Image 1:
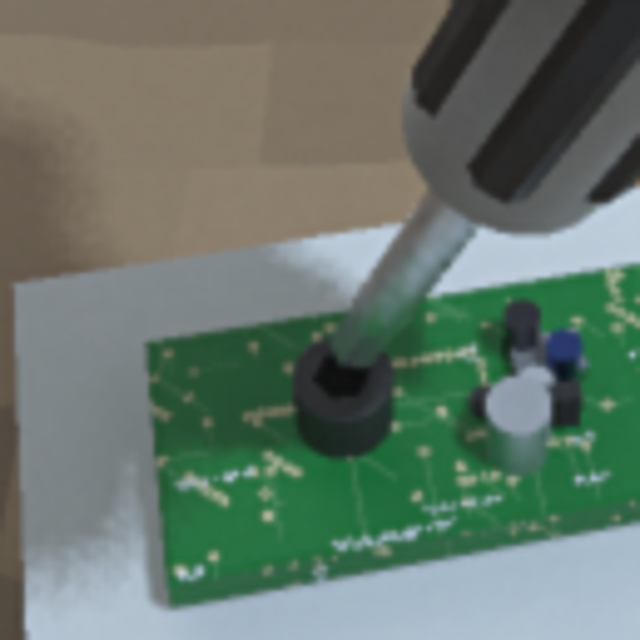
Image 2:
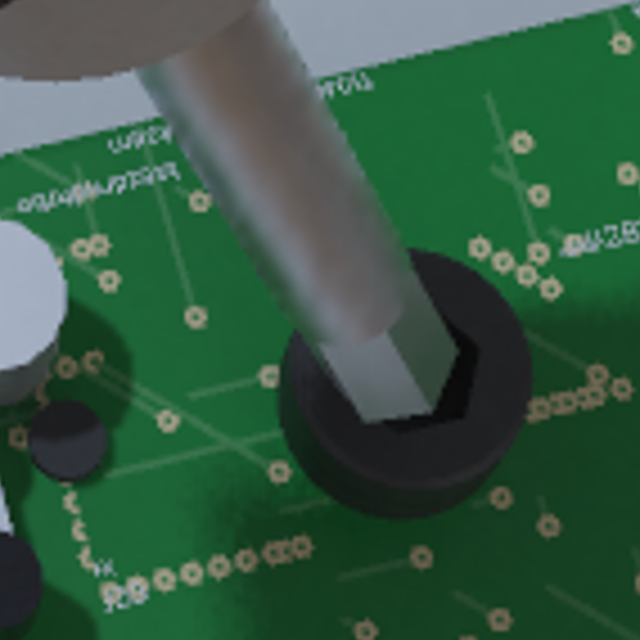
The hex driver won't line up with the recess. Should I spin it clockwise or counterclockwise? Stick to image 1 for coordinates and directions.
Spin it 9.4° counterclockwise.
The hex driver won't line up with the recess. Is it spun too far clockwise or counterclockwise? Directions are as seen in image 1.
It's spun 9.4° too far clockwise.
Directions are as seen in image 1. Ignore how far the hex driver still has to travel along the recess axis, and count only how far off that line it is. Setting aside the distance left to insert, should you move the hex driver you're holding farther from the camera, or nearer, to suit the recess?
Nearer
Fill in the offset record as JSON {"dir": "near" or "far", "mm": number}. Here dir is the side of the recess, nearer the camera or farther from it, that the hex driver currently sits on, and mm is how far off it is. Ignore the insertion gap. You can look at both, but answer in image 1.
{"dir": "far", "mm": 0.7}
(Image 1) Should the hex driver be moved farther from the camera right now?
No
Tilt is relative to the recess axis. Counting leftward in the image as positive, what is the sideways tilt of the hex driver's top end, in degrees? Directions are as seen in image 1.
-15.8°
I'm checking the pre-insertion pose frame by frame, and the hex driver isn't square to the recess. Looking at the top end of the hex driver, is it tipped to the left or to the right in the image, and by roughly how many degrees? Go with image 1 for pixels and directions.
To the right, about 15.8°
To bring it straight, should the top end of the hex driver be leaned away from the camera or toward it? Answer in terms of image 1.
Lean it 13.1 degrees away from the camera.
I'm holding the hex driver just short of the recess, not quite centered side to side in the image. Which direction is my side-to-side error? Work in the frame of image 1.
Rightward.
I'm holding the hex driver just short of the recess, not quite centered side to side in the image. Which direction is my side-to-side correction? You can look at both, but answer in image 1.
Leftward.
